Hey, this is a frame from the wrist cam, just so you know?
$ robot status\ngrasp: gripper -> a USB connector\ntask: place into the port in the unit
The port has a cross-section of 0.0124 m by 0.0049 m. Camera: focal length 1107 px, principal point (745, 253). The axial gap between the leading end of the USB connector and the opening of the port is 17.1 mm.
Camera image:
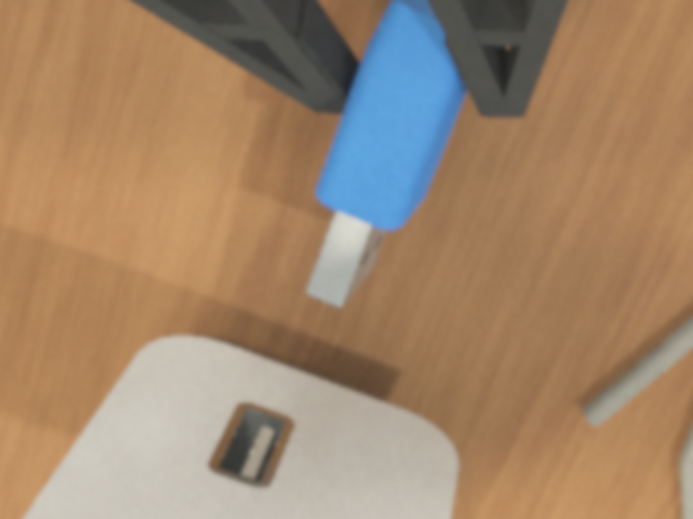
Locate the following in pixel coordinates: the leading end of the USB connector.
(339, 281)
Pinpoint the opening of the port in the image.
(253, 443)
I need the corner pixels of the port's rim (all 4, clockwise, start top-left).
(246, 406), (286, 421), (261, 483), (216, 468)
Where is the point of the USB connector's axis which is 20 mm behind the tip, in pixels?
(393, 139)
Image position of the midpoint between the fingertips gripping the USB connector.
(422, 92)
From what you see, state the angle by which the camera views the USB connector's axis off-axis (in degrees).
62
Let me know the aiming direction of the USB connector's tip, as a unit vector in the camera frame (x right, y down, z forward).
[-0.43, 0.84, 0.32]
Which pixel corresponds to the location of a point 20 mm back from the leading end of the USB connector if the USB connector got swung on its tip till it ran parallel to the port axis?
(404, 144)
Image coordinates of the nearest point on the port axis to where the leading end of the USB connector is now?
(308, 328)
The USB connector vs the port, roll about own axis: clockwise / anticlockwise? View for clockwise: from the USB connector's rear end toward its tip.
Clockwise
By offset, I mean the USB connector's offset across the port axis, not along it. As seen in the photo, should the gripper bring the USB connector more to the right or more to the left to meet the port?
It should bring it more to the left.
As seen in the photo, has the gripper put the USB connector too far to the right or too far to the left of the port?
It has put it too far to the right.
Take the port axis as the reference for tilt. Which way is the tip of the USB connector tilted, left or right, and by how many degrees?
Right, 4 degrees
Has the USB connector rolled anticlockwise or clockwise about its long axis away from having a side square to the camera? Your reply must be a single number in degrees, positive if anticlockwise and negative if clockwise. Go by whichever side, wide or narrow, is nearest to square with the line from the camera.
-9
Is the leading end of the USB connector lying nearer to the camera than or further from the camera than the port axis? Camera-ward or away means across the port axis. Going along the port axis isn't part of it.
Further
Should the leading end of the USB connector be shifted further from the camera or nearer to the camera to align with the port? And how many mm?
12.6 mm nearer
